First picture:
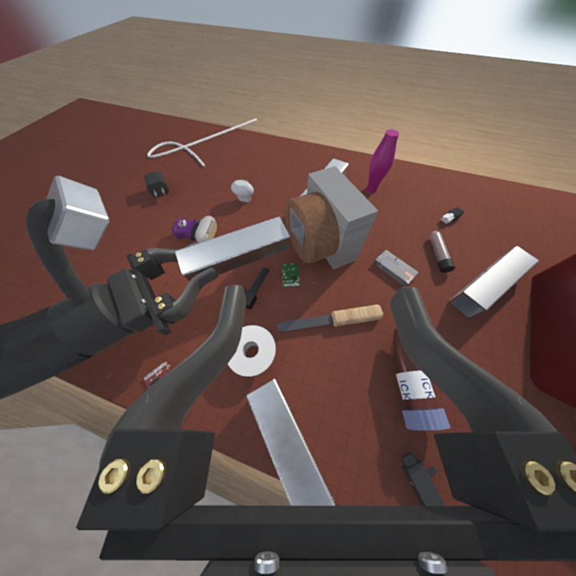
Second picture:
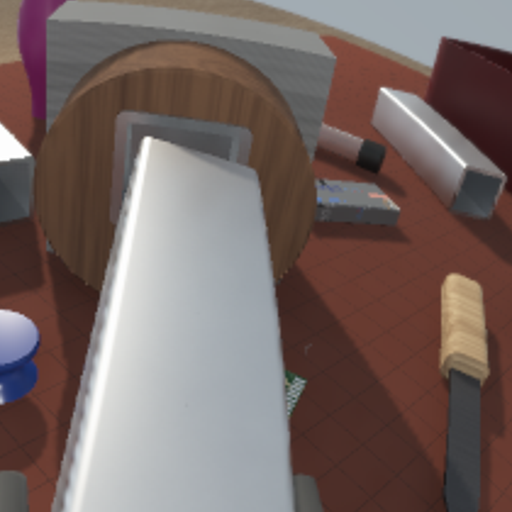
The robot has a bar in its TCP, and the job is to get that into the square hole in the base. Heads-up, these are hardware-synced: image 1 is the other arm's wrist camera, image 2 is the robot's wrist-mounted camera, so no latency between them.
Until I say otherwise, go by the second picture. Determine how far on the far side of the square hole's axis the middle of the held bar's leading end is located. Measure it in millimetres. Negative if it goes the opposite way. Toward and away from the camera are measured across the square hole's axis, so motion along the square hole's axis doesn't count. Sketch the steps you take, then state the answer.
The second picture: tip at [184, 202], square hole at [178, 178]
The first picture: tip at [283, 233], square hole at [296, 228]
Let g be the gap along the axis, d the offset away from the second picture's camera, and s the offset to the right in the second picture
s ≈ 2.3 mm
In the second picture it looks 6.2 mm out along the axis: 0.43 g + 0.9 d - 0.01 s = 6.2
In the first picture it looks 16.8 mm out along the axis: 0.95 g + 0.23 d - 0.22 s = 16.8
Solving: g = 18.7 mm, d = -2.0 mm
So: -2.0

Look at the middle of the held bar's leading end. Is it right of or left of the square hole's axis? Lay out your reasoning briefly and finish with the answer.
Tip at [184, 202], square hole at [178, 178]
Gap along the axis ≈ 18.8 mm
Pushed straight in, it lands at [186, 172]
Its miss has a component of 8.1 px right
Scale that way ≈ 3.59 px/mm
Offset = 8.1 / 3.59 = 2.3 mm
So: right

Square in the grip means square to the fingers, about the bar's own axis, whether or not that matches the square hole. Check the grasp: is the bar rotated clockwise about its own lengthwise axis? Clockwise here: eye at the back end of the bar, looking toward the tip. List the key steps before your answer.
Across its tip, its midline runs from [127, 186] to [240, 220]
Square in the fingers, that would run from [126, 195] to [243, 211]
So it's rolled about 10° clockwise
So: yes

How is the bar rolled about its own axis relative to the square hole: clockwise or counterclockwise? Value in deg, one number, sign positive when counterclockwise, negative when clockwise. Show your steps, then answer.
Across its tip, its midline runs from [127, 186] to [240, 220]
Matched to the square hole, that would run from [126, 195] to [242, 212]
So it's rolled about 10° clockwise
So: -10

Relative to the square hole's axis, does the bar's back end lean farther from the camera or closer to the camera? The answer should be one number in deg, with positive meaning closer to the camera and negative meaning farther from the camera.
0

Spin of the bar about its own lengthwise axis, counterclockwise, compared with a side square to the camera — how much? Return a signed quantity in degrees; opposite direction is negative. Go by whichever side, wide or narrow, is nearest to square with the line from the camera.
-14

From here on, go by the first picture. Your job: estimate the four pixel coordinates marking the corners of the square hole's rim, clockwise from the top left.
[291, 211], [303, 228], [301, 245], [291, 229]

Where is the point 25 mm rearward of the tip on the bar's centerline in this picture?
[264, 240]

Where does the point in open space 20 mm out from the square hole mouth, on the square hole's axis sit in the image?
[282, 233]

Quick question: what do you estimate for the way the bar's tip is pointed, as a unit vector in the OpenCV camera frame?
[0.90, -0.37, 0.22]

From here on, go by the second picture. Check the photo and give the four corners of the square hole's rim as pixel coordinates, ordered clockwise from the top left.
[127, 122], [240, 138], [223, 231], [120, 217]

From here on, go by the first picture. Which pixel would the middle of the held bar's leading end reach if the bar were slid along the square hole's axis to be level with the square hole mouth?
[297, 228]

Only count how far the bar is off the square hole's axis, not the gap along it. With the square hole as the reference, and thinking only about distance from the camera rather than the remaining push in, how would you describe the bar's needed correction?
Further from the camera

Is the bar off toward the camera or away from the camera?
toward the camera
